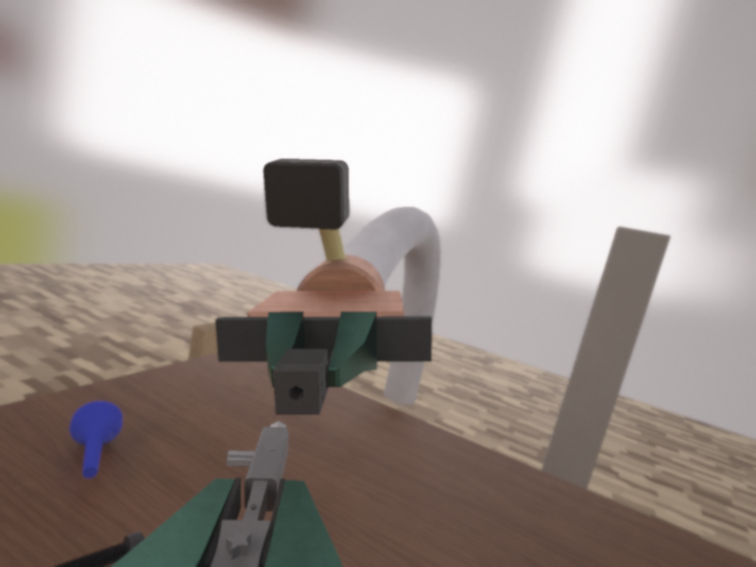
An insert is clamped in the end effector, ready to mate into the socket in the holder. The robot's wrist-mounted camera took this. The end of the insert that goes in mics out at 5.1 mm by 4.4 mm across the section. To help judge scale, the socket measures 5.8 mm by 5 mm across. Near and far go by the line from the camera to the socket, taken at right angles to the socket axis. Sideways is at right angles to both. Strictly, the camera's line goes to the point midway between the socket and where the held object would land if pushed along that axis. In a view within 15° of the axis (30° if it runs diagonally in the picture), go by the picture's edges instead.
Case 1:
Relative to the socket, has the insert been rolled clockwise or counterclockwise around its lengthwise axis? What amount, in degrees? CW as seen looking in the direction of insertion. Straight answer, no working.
5° clockwise
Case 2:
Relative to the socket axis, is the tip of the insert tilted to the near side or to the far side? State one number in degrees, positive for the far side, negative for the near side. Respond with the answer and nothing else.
-1
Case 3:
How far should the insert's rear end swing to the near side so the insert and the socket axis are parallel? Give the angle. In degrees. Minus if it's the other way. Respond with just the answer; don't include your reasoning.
1
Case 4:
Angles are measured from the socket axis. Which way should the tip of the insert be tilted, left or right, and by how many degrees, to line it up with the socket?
Right, 6 degrees
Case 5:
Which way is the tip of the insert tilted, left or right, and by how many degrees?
Left, 6 degrees
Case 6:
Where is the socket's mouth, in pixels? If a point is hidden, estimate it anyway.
(296, 393)
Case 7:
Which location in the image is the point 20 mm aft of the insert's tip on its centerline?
(266, 473)
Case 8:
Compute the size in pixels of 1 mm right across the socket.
2.9
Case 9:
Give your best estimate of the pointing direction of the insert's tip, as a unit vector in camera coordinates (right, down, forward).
[-0.06, -0.24, 0.97]
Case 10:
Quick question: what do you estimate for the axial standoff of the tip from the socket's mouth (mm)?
25
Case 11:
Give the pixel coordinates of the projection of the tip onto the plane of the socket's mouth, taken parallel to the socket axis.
(296, 393)
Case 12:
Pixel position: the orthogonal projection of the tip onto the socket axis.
(278, 428)
